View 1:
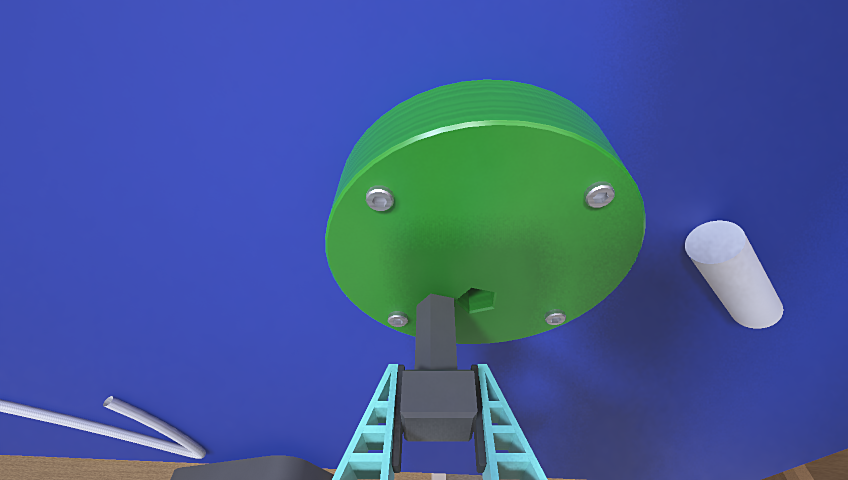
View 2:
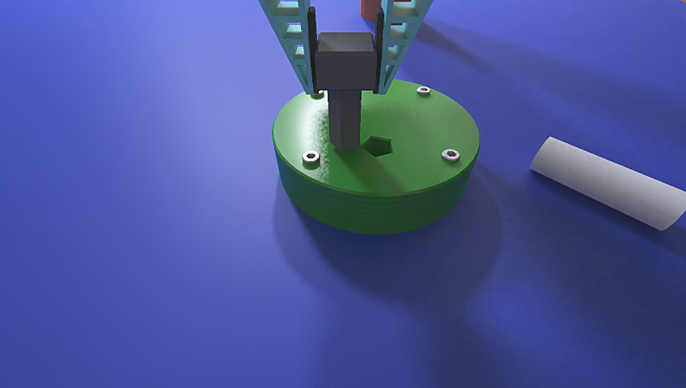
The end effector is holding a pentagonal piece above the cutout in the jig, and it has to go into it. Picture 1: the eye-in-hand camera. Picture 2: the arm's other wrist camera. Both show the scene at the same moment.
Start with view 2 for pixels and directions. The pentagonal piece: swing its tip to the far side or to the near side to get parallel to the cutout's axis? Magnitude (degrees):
0.0°
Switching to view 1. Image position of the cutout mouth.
[477, 301]
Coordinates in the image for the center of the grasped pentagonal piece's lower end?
[436, 305]
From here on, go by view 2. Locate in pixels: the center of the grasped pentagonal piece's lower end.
[346, 142]
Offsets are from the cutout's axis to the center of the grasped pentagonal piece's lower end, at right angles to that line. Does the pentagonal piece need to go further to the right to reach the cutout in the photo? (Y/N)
Y
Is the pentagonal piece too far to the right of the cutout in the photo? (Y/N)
N
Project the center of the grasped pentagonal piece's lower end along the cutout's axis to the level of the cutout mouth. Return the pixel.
[346, 145]
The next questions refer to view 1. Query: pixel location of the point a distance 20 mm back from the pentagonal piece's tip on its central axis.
[437, 364]
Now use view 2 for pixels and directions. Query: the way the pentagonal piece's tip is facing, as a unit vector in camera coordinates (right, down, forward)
[-0.01, 0.70, 0.71]
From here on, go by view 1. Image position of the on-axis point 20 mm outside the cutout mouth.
[483, 359]
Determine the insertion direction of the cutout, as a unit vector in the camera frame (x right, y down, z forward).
[0.00, -0.70, 0.71]
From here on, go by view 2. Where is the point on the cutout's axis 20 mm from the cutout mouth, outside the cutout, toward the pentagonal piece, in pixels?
[382, 99]
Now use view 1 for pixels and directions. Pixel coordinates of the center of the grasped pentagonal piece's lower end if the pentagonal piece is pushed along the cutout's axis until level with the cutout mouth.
[436, 300]
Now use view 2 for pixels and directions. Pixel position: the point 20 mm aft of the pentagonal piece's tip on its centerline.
[346, 94]
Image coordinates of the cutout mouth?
[378, 146]
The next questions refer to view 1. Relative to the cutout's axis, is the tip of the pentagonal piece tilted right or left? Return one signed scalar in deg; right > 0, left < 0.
0.0
